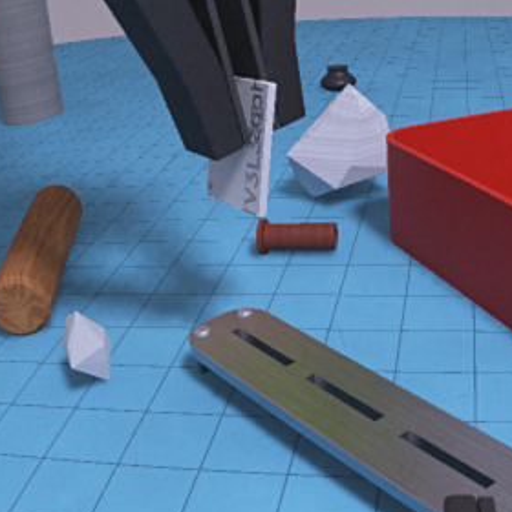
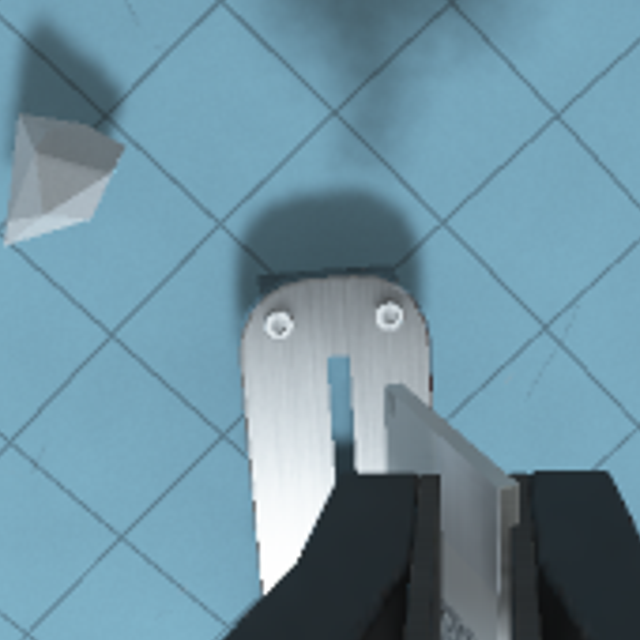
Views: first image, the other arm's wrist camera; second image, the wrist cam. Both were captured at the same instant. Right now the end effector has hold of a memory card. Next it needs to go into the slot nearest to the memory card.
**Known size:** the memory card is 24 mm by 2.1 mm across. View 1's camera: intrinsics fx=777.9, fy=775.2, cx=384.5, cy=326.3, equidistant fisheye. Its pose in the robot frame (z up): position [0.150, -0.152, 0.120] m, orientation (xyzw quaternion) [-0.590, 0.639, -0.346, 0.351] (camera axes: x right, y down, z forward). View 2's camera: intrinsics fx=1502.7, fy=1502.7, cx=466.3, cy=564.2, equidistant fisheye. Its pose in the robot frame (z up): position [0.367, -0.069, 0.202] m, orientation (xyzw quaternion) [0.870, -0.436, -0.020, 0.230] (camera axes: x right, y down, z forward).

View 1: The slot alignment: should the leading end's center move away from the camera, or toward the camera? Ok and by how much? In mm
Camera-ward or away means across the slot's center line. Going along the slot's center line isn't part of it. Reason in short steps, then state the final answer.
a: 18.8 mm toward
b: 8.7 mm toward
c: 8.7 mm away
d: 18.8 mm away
View 1: leading end at (235, 205), slot at (261, 346)
View 2: leading end at (395, 487), slot at (343, 444)
Let g be the gap along the axis, d the offset away from view 1's camera, and s the offset to the right in view 1
s ≈ -1.8 mm
In view 1 it looks 35.7 mm out along the axis: 0.85 g + 0.52 d = 35.7
In view 2 it looks 6.0 mm out along the axis: 0.36 g - 0.7 d + 0.62 s = 6.0
Solving: g = 36.7 mm, d = 8.7 mm
So: b
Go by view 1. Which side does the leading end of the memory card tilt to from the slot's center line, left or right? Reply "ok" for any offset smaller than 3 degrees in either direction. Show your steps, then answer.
Leading end at (235, 205)
30 mm back along its center line: (243, 86)
If it were straight, that would be at (221, 89)
The difference has a component of 22.3 px right
At about 4.2 px/mm, that's 22.3 / 4.2 = 5.3 mm
Its back end leans asin(5.3 / 30) = 10° that way, so its leading end points left
So: Left
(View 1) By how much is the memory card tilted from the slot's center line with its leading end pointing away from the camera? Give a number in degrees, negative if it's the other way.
-6
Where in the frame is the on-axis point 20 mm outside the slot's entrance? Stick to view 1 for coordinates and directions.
(252, 278)
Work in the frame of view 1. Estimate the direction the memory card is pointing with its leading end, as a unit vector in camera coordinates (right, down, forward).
[-0.11, 0.92, 0.38]
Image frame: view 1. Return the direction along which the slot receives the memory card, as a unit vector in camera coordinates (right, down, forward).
[0.04, 0.86, 0.51]
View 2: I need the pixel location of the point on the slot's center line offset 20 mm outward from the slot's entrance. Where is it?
(358, 500)
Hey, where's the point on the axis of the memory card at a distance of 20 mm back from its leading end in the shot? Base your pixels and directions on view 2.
(461, 557)
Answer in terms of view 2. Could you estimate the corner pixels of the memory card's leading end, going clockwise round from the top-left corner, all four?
(382, 384), (401, 382), (408, 583), (390, 586)
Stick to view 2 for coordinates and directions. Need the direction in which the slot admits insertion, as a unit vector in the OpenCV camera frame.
[-0.17, -0.42, 0.89]
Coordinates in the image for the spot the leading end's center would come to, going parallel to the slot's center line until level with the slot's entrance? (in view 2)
(361, 384)
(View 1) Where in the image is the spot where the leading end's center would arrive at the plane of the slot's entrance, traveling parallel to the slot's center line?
(252, 331)
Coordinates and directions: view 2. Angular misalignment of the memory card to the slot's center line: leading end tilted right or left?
Left
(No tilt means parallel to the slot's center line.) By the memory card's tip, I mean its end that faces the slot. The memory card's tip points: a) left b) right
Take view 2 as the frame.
a
